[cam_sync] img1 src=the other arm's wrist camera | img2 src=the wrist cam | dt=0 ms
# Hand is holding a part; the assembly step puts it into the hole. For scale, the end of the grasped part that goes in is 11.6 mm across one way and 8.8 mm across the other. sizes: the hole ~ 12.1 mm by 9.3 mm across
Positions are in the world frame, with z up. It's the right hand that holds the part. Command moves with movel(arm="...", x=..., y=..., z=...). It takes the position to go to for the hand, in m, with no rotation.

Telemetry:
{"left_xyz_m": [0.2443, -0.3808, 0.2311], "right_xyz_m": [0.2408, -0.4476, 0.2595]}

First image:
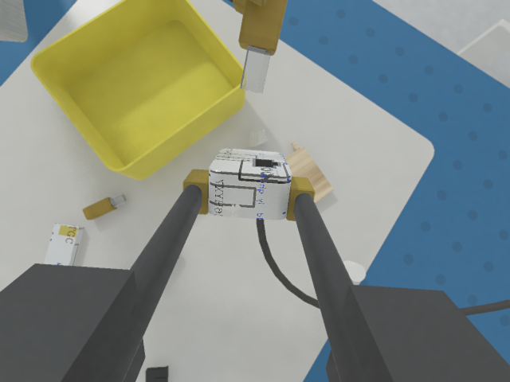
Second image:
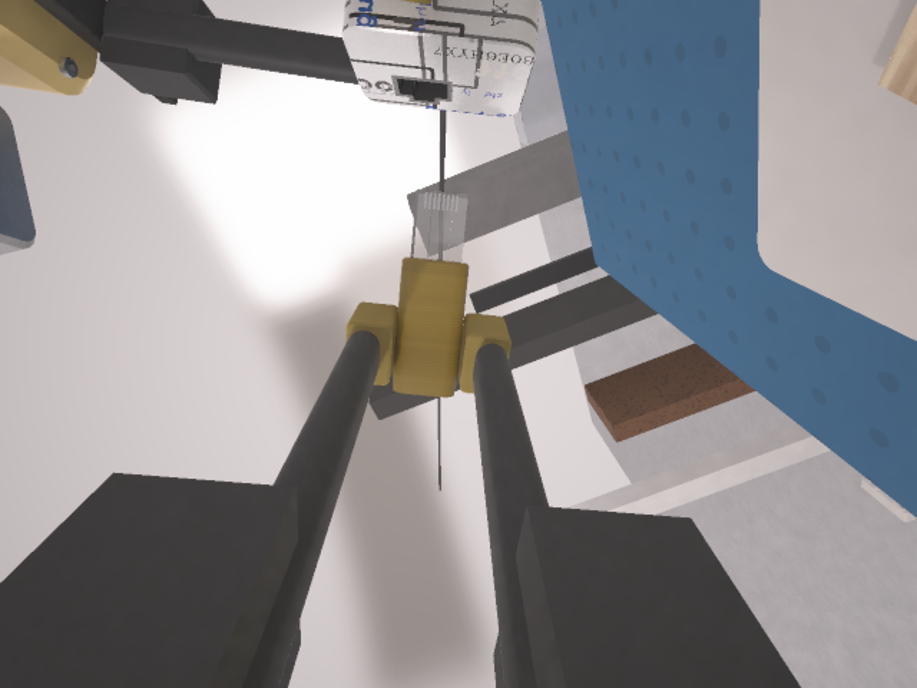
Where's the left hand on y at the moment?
-0.3808 m
